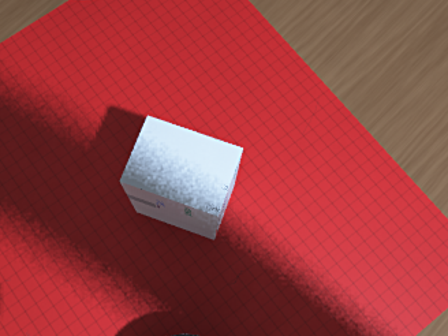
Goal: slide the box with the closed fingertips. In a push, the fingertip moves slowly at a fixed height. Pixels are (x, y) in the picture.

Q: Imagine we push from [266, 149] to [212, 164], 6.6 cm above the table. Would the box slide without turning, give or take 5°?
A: Yes
